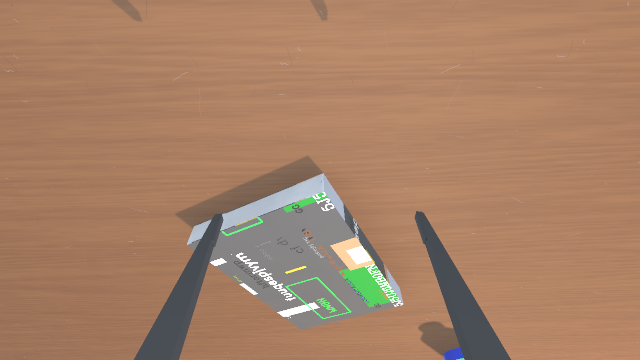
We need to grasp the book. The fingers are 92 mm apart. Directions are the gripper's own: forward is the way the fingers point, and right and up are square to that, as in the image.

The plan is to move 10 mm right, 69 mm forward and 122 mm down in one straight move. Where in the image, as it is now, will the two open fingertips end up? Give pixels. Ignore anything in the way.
[279, 250] and [379, 249]

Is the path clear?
No
